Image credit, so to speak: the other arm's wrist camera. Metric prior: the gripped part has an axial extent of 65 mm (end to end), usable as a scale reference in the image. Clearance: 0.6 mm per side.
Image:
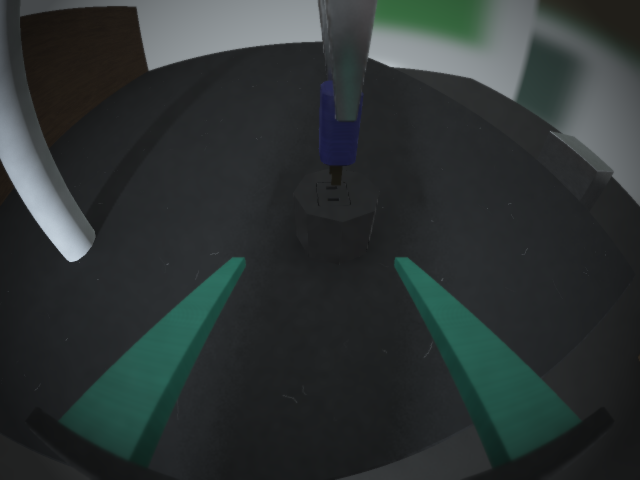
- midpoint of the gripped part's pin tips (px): (334, 179)
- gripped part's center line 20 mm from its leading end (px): (336, 154)
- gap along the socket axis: 7.9 mm
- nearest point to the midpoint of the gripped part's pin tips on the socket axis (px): (333, 184)
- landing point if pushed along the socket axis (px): (334, 188)
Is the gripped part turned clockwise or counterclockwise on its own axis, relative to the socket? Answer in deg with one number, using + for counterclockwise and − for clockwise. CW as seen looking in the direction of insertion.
0
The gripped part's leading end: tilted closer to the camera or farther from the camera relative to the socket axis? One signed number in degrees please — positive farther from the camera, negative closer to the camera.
2
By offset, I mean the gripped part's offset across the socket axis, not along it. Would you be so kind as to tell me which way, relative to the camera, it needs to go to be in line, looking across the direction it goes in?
Toward the camera
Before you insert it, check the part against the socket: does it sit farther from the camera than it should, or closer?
Farther
